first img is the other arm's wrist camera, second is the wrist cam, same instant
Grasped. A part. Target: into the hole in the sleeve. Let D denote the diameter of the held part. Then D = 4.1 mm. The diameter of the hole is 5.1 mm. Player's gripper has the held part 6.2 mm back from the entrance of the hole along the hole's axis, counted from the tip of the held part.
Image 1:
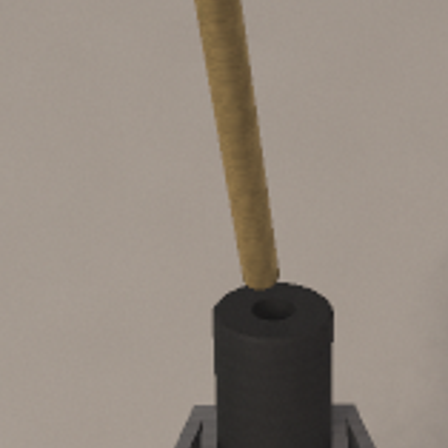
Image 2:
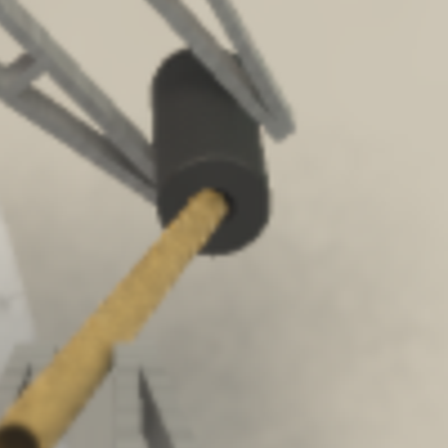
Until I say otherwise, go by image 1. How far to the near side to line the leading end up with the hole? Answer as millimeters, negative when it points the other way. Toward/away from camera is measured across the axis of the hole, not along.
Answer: -3.2
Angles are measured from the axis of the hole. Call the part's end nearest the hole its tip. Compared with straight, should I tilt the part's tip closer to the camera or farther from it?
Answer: Closer to the camera.
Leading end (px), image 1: (261, 275)
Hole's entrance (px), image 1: (273, 309)
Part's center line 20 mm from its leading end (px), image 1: (240, 143)
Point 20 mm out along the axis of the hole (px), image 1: (271, 145)
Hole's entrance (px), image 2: (214, 207)
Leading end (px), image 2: (208, 207)
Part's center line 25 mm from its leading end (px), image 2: (180, 242)
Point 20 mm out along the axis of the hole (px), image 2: (223, 292)
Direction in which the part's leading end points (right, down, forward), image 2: [0.11, -0.17, 0.98]
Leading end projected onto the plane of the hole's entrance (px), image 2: (205, 183)
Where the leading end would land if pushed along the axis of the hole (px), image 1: (261, 323)
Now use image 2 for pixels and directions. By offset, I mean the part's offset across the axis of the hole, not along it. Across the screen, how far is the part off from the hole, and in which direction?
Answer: 0.7 mm to the left
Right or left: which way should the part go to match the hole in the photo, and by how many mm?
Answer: Right, 0.7 mm
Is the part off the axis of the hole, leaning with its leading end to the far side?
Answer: Yes
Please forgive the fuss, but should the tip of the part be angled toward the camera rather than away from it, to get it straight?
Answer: Yes
